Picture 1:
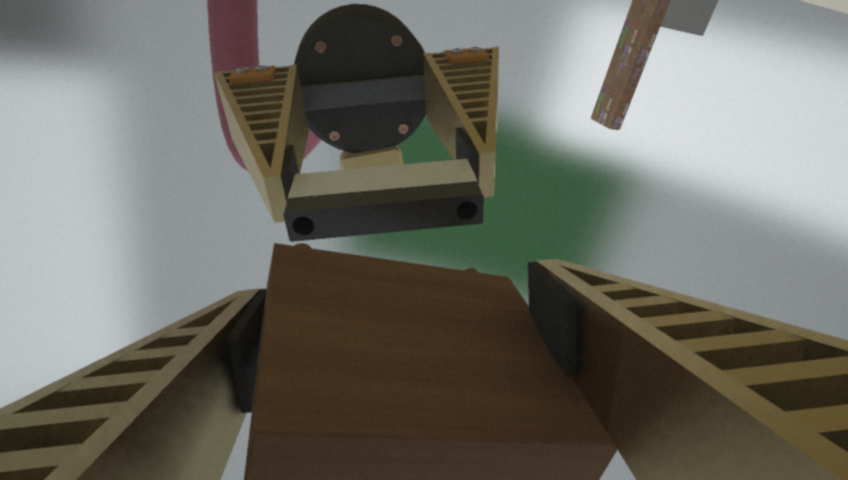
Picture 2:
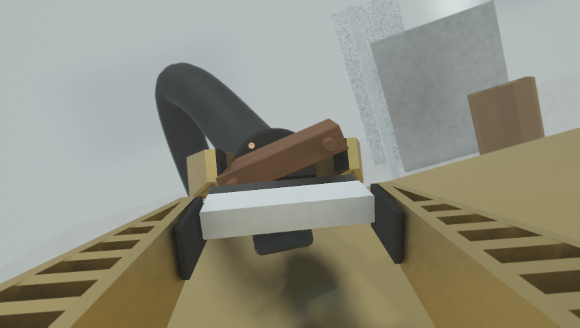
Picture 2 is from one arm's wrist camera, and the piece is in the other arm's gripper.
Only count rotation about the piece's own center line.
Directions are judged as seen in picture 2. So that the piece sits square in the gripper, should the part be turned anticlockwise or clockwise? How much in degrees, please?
Clockwise, 20°
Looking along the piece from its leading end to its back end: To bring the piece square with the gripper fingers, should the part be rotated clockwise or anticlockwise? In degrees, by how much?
Clockwise, 20°
